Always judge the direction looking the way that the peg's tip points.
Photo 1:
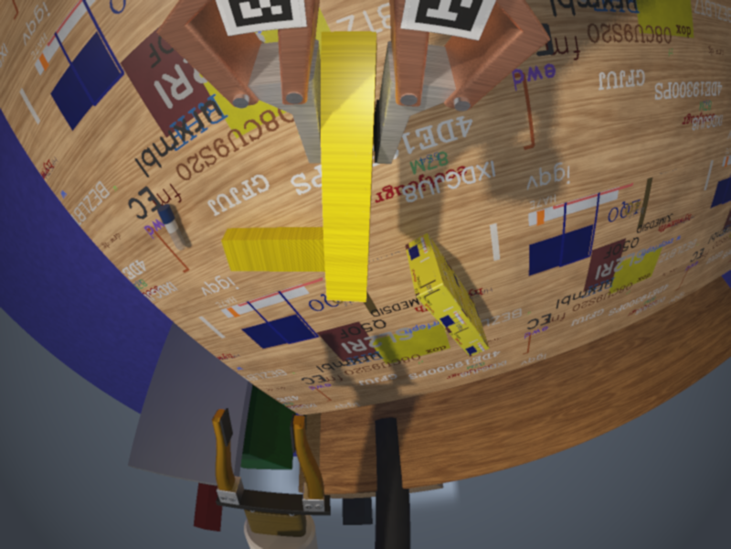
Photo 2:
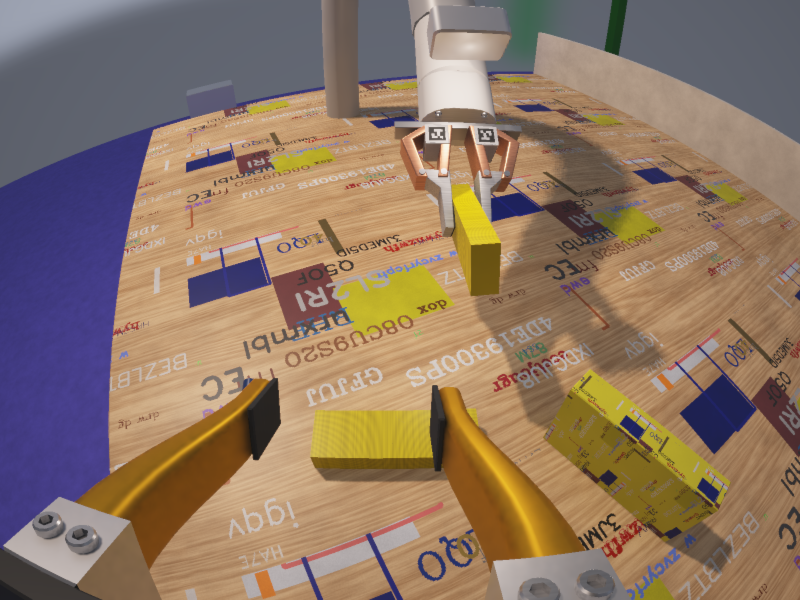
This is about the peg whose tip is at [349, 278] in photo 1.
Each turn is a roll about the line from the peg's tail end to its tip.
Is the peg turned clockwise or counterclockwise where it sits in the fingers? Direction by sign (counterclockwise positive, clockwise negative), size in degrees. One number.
-5
